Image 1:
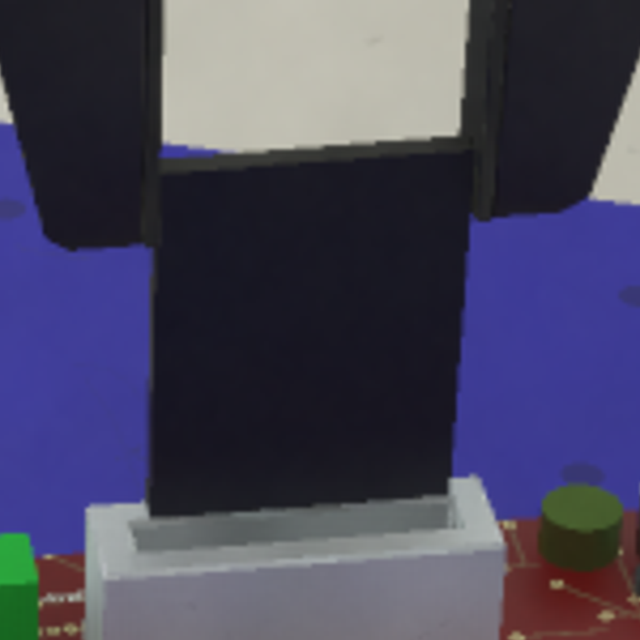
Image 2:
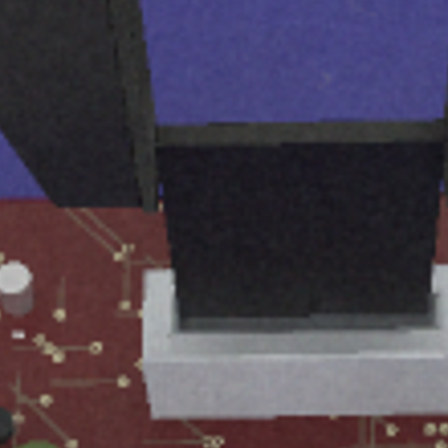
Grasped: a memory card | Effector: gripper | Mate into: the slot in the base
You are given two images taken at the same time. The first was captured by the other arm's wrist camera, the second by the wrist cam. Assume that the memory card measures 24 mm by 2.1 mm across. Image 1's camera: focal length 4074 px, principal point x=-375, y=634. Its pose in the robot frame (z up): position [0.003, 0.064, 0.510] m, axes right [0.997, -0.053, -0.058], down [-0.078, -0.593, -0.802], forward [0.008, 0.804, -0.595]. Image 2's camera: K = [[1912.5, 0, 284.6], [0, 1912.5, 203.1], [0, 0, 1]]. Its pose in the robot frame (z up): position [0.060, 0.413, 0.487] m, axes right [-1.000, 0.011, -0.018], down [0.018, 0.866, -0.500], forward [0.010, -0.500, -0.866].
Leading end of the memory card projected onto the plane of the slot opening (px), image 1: x=296, y=519
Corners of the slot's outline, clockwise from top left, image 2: x=175, y=296, x=437, y=291, x=439, y=325, x=174, y=330
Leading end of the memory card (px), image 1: x=297, y=501
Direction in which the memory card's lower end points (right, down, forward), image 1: [0.06, 0.80, 0.60]
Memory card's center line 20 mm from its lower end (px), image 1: x=307, y=288

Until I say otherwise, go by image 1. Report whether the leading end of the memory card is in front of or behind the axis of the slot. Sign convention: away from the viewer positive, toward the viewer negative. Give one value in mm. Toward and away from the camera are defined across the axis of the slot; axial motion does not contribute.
0.6
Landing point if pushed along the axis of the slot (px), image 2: x=303, y=316
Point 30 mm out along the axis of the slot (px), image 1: x=309, y=199
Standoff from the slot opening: 1.8 mm
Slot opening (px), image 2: x=306, y=311

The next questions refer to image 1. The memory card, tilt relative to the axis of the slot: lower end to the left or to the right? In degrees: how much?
0.1° right
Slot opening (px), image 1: x=293, y=524
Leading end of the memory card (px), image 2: x=303, y=307
